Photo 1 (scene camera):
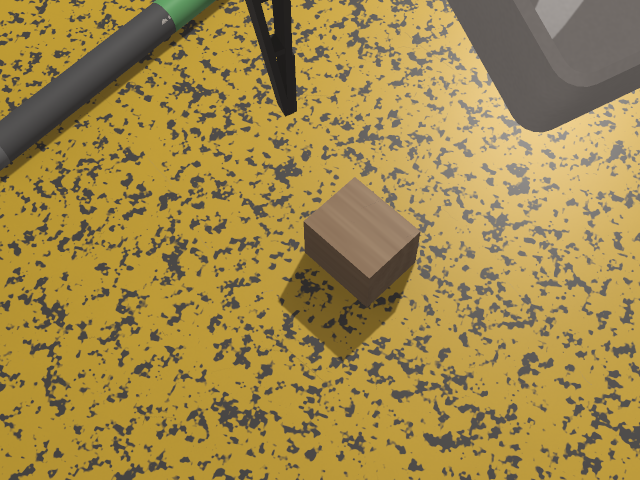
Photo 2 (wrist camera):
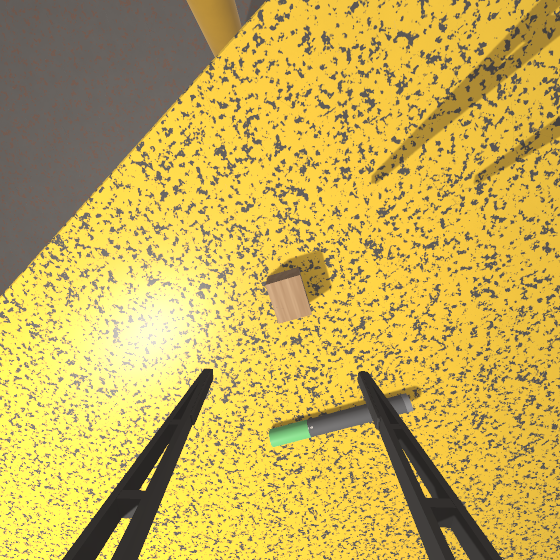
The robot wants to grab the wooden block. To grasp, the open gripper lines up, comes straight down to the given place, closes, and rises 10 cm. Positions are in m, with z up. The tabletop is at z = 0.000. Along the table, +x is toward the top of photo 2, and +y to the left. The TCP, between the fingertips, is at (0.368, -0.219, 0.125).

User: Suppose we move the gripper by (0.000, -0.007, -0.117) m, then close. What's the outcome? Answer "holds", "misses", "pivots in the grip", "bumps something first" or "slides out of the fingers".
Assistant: holds
